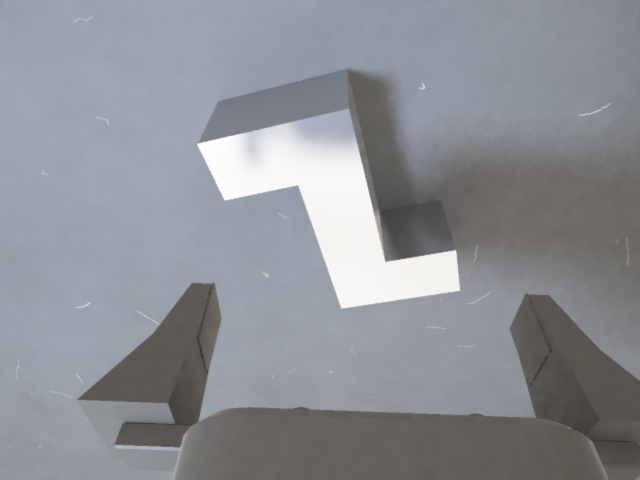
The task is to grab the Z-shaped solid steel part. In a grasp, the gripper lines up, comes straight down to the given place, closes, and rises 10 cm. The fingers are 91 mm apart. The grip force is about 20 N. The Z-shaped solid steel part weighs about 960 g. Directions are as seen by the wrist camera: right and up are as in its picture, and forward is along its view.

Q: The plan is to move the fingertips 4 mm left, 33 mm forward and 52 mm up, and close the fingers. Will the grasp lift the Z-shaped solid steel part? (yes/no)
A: no

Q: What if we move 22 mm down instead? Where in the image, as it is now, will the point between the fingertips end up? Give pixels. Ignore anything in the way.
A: [367, 378]

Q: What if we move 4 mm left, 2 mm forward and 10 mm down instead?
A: [353, 336]

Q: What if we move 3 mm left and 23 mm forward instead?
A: [352, 296]

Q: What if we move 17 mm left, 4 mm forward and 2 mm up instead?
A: [311, 298]
